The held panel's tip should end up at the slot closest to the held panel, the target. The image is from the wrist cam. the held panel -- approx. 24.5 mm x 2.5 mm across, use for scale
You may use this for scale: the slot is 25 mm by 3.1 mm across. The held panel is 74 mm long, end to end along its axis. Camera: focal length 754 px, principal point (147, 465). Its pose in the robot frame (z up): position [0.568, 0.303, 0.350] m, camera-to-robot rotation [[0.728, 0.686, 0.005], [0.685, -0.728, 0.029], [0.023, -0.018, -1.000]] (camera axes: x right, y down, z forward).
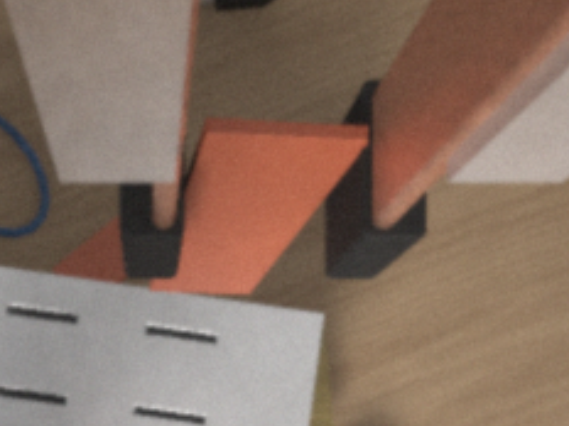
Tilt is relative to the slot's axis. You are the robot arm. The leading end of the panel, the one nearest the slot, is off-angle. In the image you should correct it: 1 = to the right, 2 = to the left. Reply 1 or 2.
1

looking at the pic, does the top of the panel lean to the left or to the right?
right

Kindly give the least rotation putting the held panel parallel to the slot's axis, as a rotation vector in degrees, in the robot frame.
[6, -1, 0]
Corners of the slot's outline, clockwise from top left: (146, 324), (217, 334), (215, 343), (145, 333)
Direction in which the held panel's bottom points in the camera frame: [-0.11, 0.08, 0.99]

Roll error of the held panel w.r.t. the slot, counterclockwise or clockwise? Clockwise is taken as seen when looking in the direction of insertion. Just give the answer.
Counterclockwise

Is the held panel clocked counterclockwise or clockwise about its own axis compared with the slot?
Counterclockwise

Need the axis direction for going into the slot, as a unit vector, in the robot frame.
[0.00, 0.00, -1.00]
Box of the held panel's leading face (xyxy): [149, 281, 248, 294]

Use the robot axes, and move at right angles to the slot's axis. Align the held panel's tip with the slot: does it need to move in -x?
Yes

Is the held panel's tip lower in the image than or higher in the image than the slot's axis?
Lower

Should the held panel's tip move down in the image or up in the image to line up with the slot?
Up

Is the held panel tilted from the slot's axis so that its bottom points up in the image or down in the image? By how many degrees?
4 degrees down

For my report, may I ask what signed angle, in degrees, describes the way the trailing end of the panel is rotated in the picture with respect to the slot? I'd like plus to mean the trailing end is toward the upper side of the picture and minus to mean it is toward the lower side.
+4°
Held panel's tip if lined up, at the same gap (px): (203, 271)

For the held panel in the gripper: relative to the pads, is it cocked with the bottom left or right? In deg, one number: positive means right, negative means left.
-6
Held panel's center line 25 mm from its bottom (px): (220, 250)
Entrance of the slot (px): (181, 333)

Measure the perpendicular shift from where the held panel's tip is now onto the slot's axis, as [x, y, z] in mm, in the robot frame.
[-2.1, 3.6, 0.0]

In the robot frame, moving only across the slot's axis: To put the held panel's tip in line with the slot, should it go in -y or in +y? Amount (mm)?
3.6 mm +y
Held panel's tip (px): (199, 288)

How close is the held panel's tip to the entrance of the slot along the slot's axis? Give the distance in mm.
Can't tell exactly when looking along the axis: about 69 to 97 mm. A side view would settle it.
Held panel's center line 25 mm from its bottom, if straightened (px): (210, 258)
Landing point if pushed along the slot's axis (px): (178, 345)
